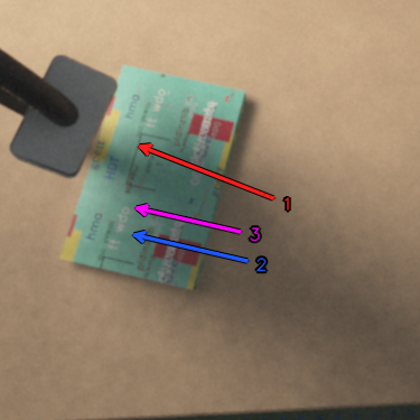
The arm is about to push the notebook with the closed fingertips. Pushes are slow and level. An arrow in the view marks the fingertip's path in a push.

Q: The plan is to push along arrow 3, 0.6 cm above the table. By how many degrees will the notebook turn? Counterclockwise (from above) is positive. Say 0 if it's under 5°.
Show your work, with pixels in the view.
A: The push goes from (239, 231) to (137, 208).
In the view, it goes mostly left.
The center of mass is at (158, 173).
The push's line passes below the center of mass.
Pushing left, below the center of mass, turns it clockwise.
Answer: -28
